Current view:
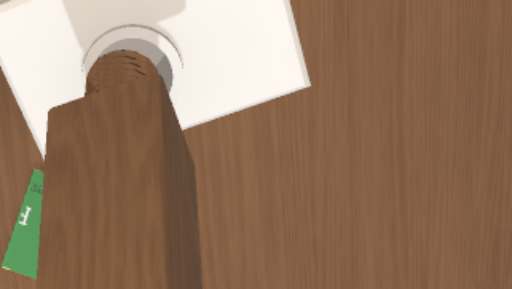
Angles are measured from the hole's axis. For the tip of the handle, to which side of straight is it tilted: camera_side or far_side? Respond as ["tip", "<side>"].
["tip", "camera_side"]
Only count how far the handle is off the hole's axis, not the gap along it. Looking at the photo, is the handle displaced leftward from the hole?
Yes
